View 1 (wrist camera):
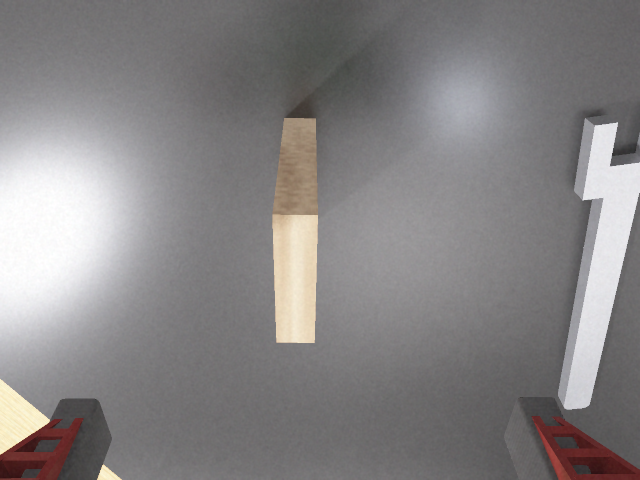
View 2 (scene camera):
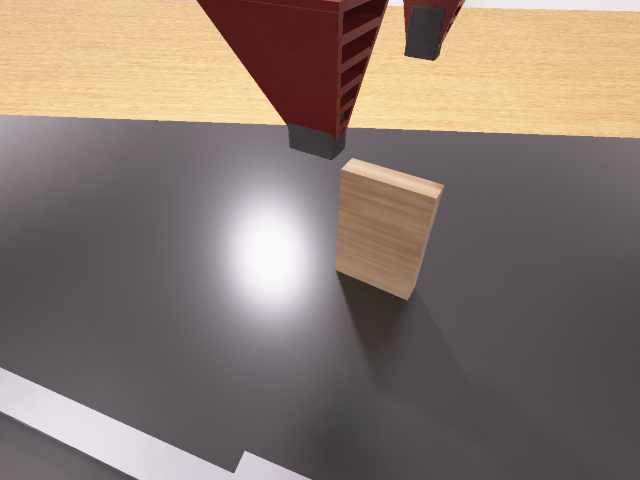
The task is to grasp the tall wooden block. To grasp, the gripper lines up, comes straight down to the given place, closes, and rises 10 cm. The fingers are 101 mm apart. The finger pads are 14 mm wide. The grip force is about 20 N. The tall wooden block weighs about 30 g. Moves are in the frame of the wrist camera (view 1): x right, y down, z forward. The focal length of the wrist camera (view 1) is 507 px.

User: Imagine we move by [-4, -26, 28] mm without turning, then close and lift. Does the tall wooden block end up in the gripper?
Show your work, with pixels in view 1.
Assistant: Open fingertips: [131, 300] and [461, 300]
Their height above the table: 82 mm
Way in: clear.
Between the pads: nothing. They close 4 mm short of it.
Answer: No
